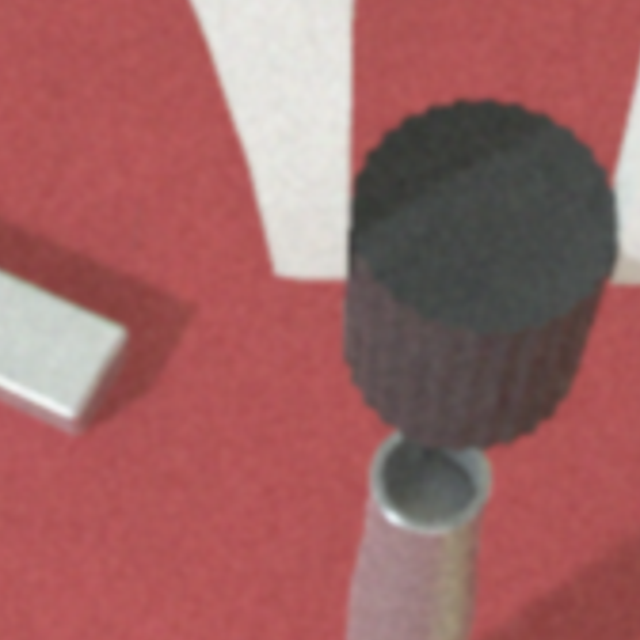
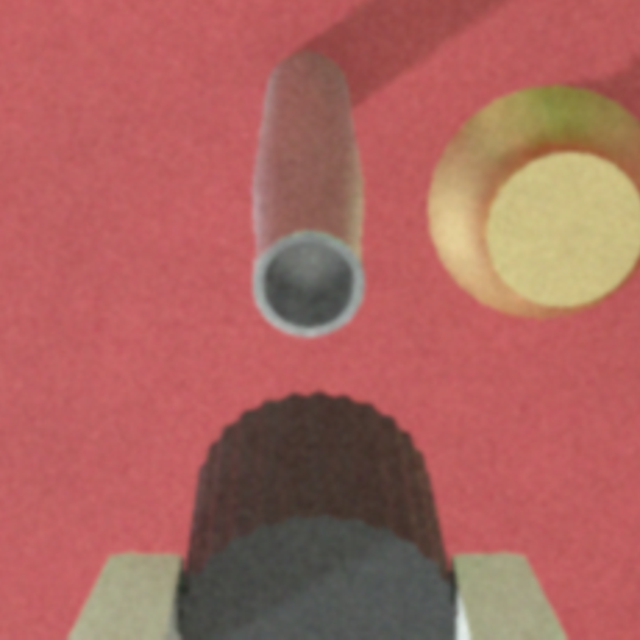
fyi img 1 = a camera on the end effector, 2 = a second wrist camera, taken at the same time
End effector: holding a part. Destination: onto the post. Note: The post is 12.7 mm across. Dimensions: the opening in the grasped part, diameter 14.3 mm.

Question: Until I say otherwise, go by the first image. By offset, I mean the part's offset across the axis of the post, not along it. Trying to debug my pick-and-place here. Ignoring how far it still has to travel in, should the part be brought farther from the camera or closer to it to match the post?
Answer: Farther

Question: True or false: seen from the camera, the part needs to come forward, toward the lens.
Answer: False

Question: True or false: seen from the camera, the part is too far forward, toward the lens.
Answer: True

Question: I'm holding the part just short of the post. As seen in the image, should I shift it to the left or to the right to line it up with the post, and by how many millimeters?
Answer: To the left, 1 mm
